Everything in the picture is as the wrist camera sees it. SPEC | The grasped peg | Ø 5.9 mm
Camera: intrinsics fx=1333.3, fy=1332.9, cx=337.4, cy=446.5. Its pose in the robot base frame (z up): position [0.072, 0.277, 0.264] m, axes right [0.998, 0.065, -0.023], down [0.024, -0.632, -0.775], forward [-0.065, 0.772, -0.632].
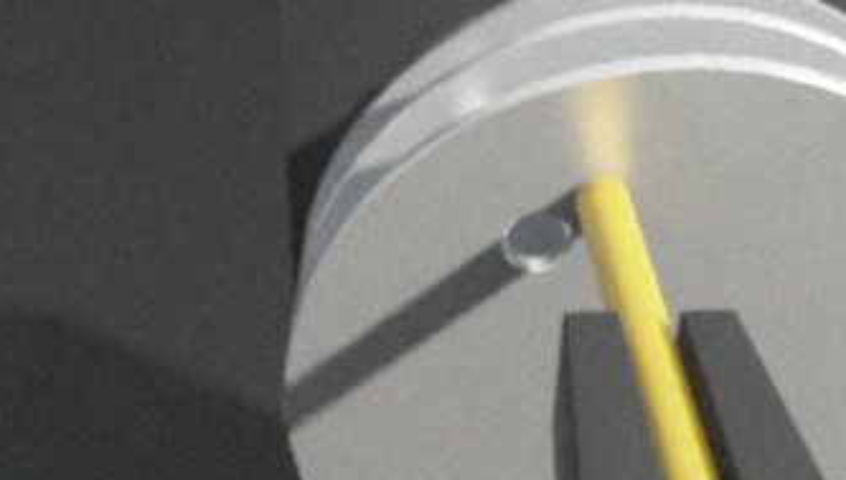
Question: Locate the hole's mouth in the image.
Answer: [536, 242]
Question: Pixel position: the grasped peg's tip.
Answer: [600, 197]
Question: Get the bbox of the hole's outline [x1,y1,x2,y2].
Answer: [505, 215, 567, 268]
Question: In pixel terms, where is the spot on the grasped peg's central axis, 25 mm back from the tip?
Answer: [634, 315]
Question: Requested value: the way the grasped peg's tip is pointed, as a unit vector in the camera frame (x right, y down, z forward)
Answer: [0.01, -0.63, 0.78]
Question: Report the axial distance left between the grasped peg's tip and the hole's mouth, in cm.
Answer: 0.03
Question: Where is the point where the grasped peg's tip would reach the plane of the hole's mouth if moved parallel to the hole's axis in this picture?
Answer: [600, 196]
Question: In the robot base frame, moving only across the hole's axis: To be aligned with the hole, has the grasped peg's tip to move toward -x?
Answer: Yes
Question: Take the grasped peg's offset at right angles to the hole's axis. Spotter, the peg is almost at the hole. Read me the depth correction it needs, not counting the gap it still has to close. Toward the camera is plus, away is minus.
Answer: -4.8 mm
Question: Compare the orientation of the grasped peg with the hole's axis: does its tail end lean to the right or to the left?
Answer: Right
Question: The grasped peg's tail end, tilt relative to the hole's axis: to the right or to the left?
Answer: Right
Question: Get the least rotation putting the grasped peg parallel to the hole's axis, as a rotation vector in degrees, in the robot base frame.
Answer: [0, 0, -3]
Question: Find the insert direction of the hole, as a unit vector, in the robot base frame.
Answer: [0.00, 1.00, 0.00]
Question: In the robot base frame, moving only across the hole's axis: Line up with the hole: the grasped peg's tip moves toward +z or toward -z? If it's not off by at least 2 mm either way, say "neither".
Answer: -z
